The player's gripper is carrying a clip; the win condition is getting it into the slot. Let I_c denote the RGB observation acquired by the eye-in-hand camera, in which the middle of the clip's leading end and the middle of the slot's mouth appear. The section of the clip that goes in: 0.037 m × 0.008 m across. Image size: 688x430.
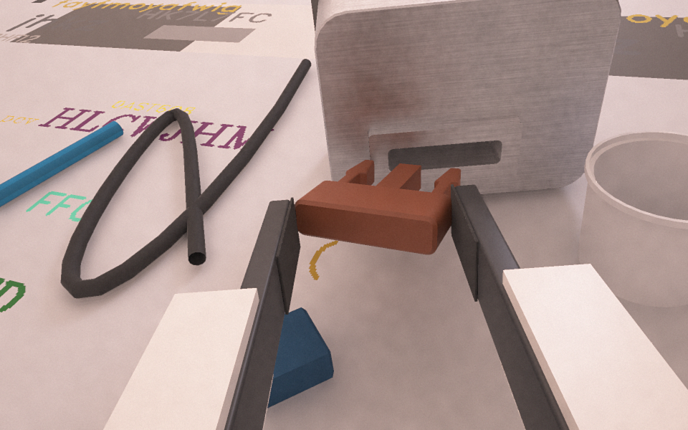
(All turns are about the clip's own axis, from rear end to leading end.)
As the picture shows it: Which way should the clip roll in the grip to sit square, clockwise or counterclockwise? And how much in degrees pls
Counterclockwise, 3°
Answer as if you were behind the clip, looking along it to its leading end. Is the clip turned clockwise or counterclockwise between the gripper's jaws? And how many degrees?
Clockwise, 3°
